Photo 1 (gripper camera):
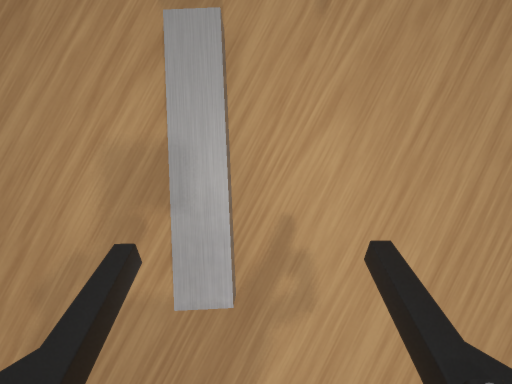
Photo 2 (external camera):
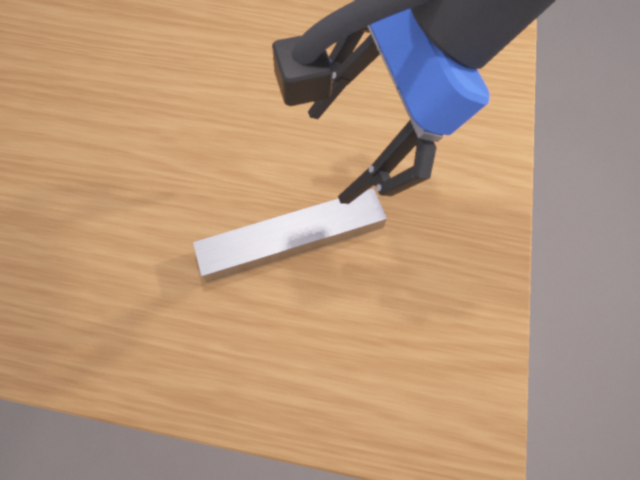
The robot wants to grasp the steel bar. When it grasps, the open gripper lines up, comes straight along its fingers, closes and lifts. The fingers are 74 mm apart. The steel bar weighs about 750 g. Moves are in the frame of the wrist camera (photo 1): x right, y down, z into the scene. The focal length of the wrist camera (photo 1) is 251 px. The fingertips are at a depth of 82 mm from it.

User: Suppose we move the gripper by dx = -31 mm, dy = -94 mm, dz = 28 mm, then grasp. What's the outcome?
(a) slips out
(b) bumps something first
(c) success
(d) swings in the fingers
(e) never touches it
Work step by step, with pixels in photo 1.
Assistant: Open fingertips: (98, 23) and (267, 22)
Their height above the table: 45 mm
Way in: clear.
Between the pads: nothing. They close 29 mm short of it.
Answer: e

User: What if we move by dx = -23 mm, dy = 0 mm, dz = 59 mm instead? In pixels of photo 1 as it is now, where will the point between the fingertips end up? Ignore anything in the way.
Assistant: (213, 227)

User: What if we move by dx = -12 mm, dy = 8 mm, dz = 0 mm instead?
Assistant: (216, 278)

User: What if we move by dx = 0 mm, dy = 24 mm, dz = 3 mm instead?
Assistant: (253, 321)

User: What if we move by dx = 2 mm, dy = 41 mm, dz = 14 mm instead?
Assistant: (259, 351)

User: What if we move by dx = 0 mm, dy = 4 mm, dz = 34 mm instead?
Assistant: (254, 243)

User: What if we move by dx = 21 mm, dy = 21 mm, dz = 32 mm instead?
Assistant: (299, 281)

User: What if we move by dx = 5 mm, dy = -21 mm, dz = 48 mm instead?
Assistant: (263, 190)

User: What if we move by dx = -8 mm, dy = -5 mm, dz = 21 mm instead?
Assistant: (234, 227)
